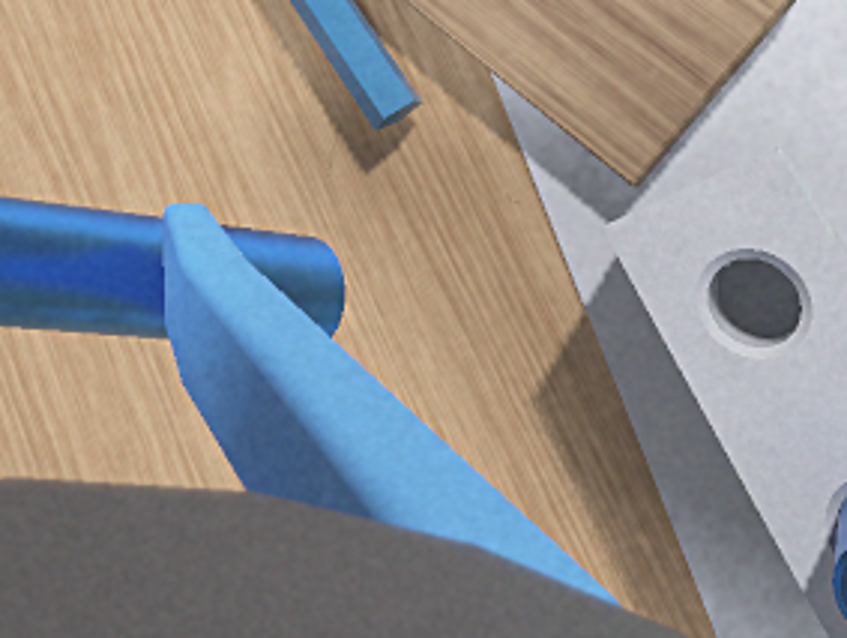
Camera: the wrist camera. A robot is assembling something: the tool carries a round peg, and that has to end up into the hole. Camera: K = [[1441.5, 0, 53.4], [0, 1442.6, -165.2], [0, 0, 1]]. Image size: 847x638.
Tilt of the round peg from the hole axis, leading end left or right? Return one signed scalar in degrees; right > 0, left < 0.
28.3

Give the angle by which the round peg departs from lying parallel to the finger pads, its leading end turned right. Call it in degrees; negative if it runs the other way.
58.1

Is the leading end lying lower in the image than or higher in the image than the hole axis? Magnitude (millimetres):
5 mm higher

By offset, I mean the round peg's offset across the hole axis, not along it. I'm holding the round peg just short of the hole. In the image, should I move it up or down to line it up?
down

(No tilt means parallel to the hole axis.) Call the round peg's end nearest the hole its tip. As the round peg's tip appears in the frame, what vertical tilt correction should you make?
Tip tilted up

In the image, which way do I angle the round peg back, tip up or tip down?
Tip up
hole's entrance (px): (753, 303)
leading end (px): (312, 293)
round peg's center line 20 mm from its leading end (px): (180, 279)
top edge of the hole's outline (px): (748, 258)
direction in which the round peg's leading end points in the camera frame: [0.84, 0.24, 0.50]

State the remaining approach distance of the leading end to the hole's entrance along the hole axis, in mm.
Hard to tell from nearly end-on: probably 72 to 99 mm. A side view would help.
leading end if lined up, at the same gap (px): (696, 355)
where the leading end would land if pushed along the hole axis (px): (480, 264)
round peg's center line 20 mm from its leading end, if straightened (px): (251, 303)
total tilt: 29.1°
